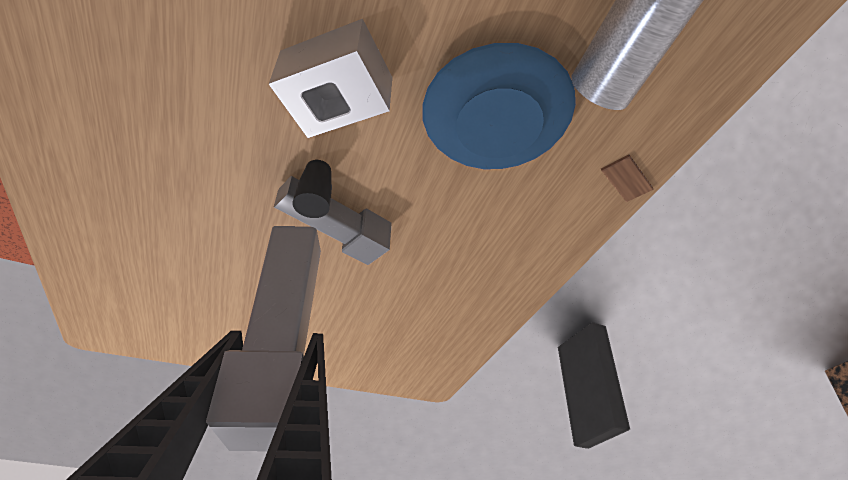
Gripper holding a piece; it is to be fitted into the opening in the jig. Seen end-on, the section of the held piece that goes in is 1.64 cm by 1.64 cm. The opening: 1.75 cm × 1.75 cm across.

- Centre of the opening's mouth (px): (326, 103)
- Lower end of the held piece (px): (297, 240)
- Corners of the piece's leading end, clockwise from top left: (271, 225), (316, 226), (321, 254), (279, 252)
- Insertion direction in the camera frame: [0.01, -0.77, 0.63]
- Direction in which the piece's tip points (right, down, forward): [0.00, -0.78, 0.63]
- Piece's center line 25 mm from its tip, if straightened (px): (284, 295)
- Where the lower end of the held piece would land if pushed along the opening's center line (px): (324, 114)
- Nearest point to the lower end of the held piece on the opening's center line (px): (298, 229)
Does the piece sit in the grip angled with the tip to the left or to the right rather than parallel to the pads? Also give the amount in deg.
1° left
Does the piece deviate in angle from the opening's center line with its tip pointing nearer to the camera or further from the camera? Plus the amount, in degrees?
0°
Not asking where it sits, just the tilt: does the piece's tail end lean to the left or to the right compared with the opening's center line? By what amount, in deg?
1° right
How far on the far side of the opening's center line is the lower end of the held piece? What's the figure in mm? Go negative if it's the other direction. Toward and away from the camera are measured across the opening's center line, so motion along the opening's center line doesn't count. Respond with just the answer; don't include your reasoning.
6.5
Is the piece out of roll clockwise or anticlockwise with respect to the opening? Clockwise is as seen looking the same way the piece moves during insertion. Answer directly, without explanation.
Clockwise
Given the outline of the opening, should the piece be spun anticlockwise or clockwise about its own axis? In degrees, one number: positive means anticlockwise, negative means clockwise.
24
